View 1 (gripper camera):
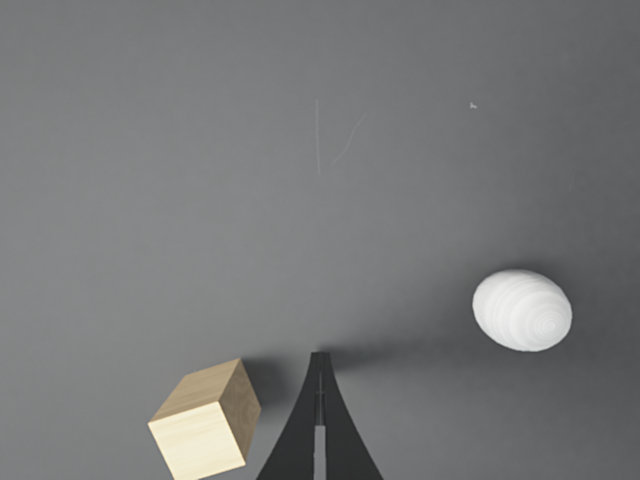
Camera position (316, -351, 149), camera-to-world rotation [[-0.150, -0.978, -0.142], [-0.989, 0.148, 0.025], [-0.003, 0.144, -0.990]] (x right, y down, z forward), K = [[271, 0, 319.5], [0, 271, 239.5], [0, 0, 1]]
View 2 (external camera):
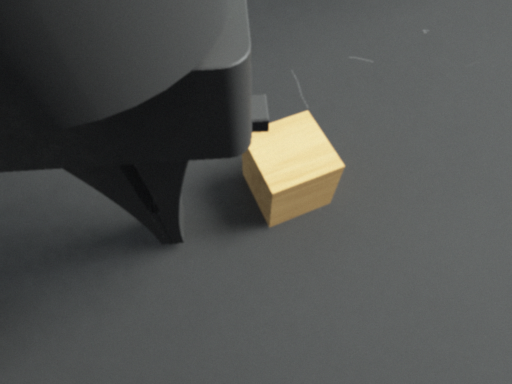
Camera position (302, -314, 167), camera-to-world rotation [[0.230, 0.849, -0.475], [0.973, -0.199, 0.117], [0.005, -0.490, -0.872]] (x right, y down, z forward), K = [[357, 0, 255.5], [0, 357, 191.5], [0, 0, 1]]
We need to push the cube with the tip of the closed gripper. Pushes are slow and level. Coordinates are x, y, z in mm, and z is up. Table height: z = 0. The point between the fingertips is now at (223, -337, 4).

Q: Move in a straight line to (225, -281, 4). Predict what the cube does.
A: It slides, and turns counterclockwise by about 25° (seen from above).

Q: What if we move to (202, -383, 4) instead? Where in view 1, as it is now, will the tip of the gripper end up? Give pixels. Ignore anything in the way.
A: (403, 388)

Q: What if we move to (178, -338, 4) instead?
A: (333, 433)

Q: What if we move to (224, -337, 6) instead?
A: (320, 365)
